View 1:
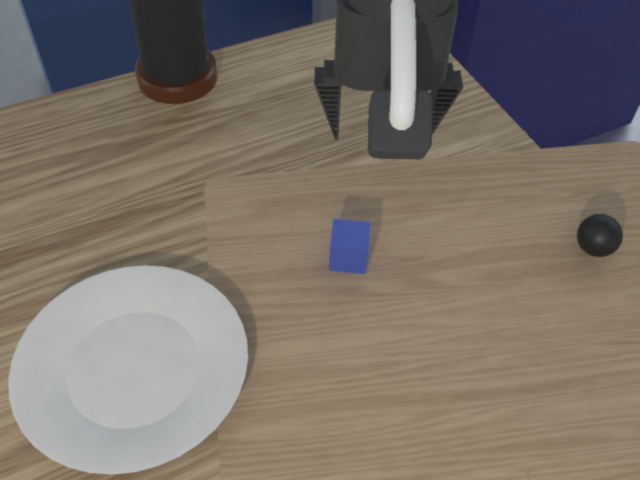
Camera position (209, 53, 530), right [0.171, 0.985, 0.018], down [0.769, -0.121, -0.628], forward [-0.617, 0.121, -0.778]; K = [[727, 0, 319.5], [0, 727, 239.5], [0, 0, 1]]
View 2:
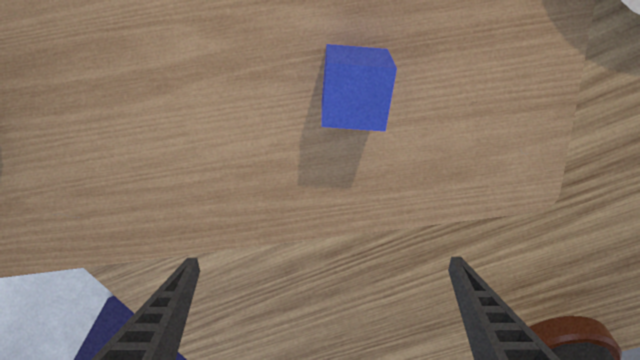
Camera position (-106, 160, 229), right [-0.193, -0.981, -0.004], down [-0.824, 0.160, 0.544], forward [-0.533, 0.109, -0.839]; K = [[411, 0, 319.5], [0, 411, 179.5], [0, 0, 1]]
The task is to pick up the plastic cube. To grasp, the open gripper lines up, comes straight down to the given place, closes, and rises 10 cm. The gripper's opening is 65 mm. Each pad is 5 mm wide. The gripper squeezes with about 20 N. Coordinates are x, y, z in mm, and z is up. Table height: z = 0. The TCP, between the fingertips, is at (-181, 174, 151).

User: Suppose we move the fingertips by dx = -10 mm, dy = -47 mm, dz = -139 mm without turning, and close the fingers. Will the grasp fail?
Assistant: Yes
